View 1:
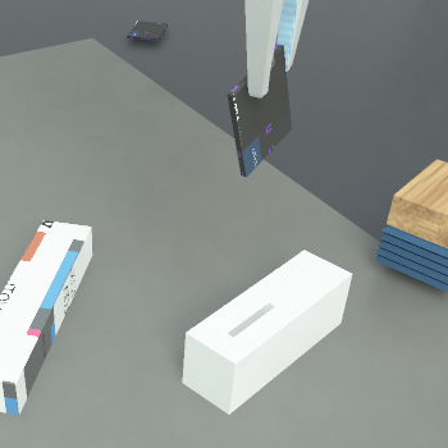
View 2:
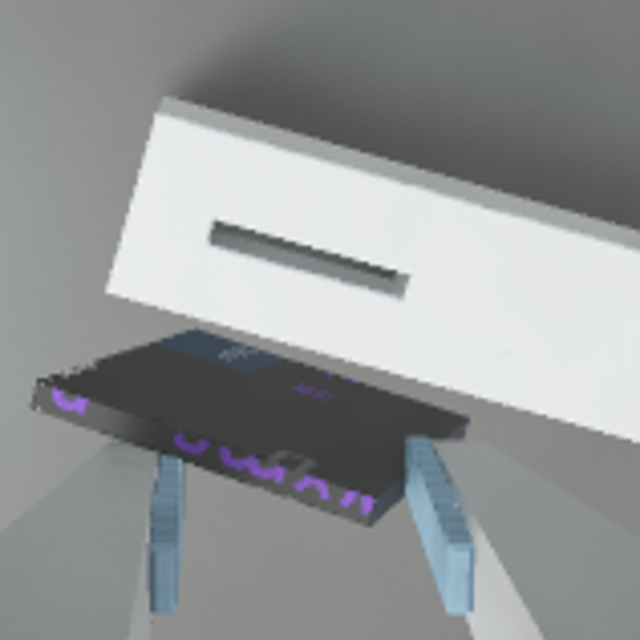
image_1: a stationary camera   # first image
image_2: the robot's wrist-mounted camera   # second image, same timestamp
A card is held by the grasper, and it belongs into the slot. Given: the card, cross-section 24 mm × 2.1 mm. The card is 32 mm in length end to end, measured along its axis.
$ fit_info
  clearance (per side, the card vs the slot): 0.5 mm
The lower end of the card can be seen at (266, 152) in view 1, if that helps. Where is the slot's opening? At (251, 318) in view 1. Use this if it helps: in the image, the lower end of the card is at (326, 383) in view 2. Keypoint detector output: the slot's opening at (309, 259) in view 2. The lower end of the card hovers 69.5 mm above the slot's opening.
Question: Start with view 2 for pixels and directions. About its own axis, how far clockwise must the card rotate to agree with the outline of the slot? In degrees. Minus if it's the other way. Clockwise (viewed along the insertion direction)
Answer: 2
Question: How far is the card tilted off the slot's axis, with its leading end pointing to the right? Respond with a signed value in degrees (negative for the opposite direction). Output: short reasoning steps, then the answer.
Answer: Leading end at (326, 383)
30 mm back along its center line: (207, 446)
If it were straight, that would be at (354, 497)
The difference has a component of 146.3 px to the left
At about 15.44 px/mm, that's 146.3 / 15.44 = 9.5 mm
Its back end leans asin(9.5 / 30) = 18° that way, so its leading end points to the right
=> 18
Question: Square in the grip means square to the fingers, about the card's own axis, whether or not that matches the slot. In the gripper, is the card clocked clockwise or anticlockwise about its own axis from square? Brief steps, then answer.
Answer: Across its leading end, its midline runs from (323, 395) to (330, 371)
Square in the fingers, that would run from (326, 396) to (326, 370)
So it's rolled about 16° clockwise
=> Clockwise
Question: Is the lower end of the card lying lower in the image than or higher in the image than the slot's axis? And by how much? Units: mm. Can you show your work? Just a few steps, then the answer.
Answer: Leading end at (326, 383), slot at (309, 259)
Gap along the axis ≈ 69.5 mm
Pushed straight in, it lands at (292, 244)
Its miss has a component of 14.7 px toward the top of the picture
Scale that way ≈ 8.02 px/mm
Offset = 14.7 / 8.02 = 1.8 mm
=> 1.8 mm higher
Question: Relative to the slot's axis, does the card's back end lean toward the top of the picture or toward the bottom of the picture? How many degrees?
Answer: 6° up
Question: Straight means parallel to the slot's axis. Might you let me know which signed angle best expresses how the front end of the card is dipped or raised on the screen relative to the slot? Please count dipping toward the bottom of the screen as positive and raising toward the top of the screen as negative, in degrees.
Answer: +6°
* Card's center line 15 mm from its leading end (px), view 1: (261, 115)
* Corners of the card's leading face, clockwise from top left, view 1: (286, 127), (291, 129), (246, 178), (241, 175)
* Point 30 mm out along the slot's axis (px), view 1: (260, 253)
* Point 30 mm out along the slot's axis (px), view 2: (323, 308)
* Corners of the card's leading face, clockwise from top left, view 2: (196, 328), (470, 417), (463, 441), (190, 351)
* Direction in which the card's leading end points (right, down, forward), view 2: [0.33, -0.08, 0.94]
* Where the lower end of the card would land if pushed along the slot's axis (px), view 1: (244, 320)
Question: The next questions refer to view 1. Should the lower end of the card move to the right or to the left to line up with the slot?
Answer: Right
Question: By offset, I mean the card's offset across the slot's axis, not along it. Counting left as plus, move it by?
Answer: -2.4 mm
